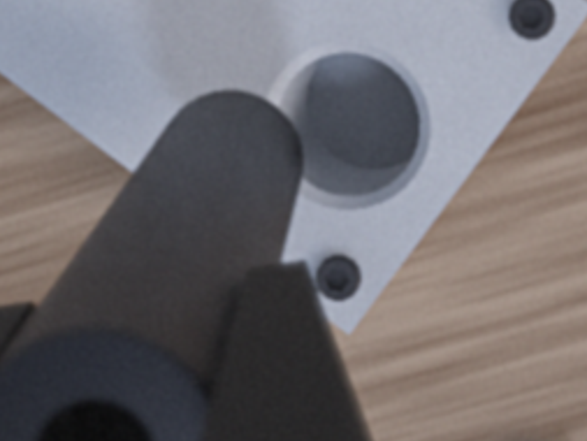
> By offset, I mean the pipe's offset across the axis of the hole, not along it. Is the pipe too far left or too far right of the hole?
left
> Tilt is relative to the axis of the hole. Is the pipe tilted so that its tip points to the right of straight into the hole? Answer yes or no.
no
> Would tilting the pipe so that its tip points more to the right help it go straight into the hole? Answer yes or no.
yes
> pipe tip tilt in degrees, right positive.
-8
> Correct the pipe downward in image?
No
